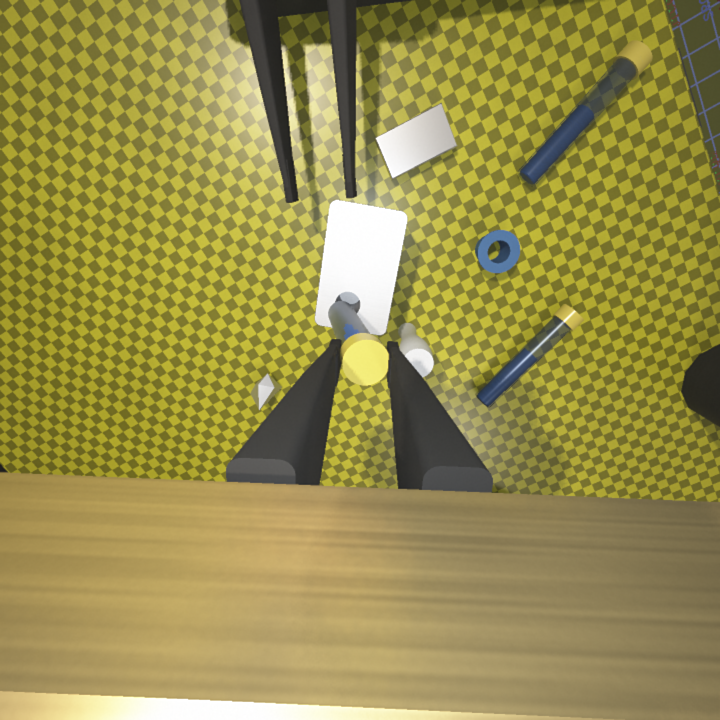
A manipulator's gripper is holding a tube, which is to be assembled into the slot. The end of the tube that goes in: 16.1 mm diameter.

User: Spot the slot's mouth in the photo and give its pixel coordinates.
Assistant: (347, 304)

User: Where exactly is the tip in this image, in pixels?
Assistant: (340, 313)

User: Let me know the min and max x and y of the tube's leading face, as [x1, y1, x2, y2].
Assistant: [329, 301, 352, 324]

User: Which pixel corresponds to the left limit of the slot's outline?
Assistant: (334, 304)

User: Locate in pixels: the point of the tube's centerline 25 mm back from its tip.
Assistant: (345, 322)

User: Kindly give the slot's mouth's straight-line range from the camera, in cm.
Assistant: 28.0 cm

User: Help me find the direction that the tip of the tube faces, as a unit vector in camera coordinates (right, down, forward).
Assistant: [-0.14, -0.30, 0.94]

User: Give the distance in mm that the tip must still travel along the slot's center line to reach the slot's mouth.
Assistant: Hard to tell from nearly end-on: roughly 0 to 23 mm. A side view would help.

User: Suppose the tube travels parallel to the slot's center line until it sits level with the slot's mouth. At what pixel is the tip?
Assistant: (342, 308)

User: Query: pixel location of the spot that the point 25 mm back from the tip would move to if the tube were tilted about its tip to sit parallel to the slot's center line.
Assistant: (338, 322)

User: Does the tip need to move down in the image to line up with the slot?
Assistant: no

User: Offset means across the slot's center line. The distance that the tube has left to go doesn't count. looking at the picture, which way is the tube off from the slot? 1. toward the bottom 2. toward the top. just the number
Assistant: 1

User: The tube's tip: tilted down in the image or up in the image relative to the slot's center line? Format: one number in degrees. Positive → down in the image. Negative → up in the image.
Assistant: 0

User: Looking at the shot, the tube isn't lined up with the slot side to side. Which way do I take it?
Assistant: Right

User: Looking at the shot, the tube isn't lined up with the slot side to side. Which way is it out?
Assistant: Left

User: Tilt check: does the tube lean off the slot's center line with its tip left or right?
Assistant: left

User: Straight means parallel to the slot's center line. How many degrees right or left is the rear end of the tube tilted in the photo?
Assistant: 9° right.

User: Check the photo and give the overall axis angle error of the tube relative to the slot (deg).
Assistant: 9
